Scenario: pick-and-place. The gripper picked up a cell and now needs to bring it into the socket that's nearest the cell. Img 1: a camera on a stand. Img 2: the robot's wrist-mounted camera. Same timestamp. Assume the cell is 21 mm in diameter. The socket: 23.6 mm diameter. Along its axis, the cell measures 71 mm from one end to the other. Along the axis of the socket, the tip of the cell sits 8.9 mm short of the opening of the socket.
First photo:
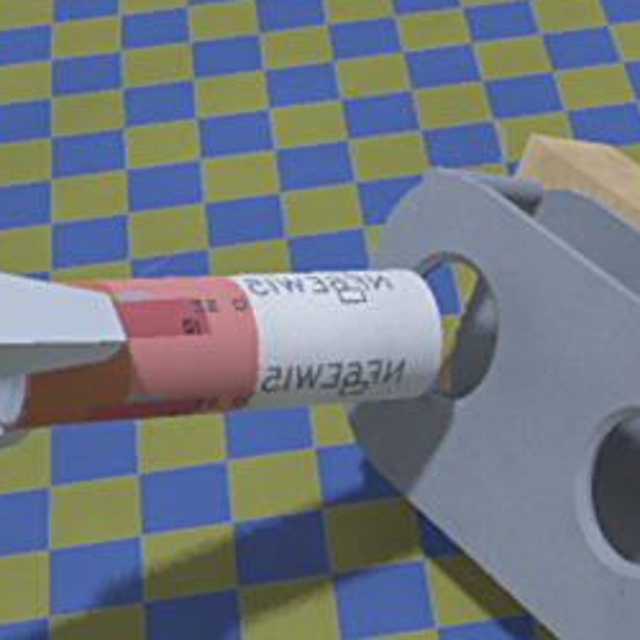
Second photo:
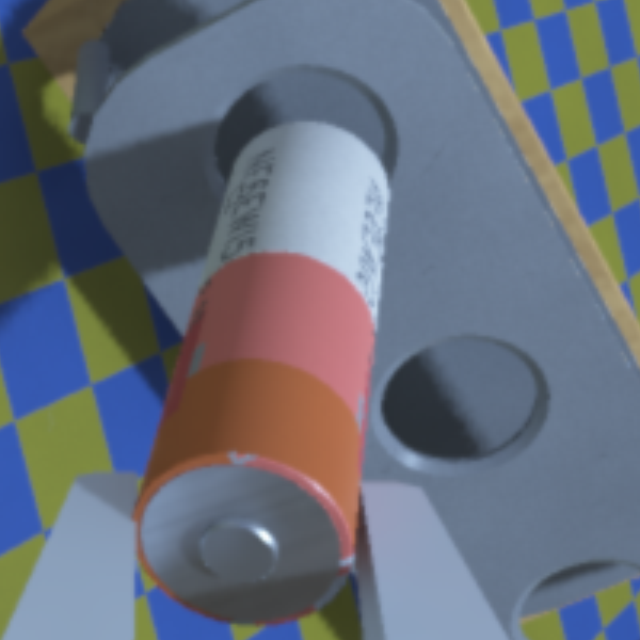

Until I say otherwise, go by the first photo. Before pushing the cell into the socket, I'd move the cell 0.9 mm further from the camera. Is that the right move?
Not yet. Tilt the cell's tail end 5° toward the top of the picture and 9° nearer to the camera, pivoting on its leading end. Then make that move, and push it straight in.
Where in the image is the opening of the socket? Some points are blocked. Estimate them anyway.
x=443, y=331
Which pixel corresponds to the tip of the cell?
x=408, y=334
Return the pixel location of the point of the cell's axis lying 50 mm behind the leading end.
x=128, y=350
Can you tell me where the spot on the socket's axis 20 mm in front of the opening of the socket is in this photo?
x=353, y=328
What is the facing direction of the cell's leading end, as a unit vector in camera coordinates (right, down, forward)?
[0.80, -0.13, 0.58]
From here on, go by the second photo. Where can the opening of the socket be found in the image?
x=300, y=153
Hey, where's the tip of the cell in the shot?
x=308, y=191
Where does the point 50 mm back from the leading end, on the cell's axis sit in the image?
x=264, y=417
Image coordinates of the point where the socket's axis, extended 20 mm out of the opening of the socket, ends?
x=312, y=227
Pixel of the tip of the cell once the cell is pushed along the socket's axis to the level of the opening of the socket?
x=303, y=159
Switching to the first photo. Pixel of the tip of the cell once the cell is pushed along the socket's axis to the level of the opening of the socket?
x=447, y=335
